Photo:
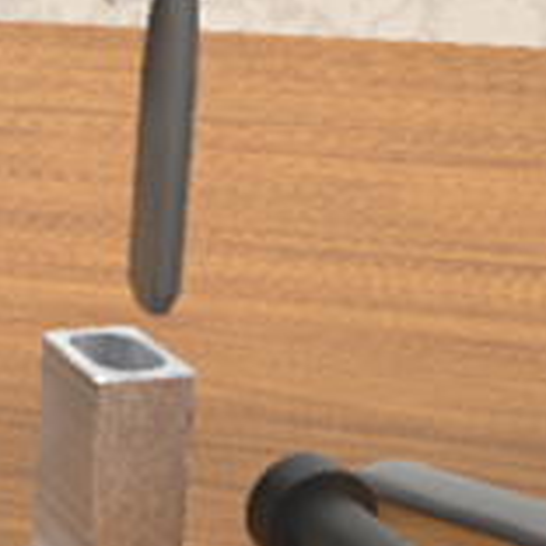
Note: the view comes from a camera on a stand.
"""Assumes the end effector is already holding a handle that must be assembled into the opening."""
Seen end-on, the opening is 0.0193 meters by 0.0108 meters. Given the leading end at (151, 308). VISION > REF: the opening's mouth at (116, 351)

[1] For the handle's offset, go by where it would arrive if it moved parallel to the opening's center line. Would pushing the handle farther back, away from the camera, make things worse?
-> Yes

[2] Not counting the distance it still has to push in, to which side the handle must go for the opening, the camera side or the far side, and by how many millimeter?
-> To the camera side, 10.4 mm.

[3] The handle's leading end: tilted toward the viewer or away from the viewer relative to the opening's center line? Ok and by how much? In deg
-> Away, 1 deg
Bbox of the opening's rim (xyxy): [69, 332, 166, 371]
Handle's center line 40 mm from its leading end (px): (171, 36)
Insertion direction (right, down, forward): [0.00, 0.93, 0.36]
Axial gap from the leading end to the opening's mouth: 3.7 mm
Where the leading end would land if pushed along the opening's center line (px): (150, 332)
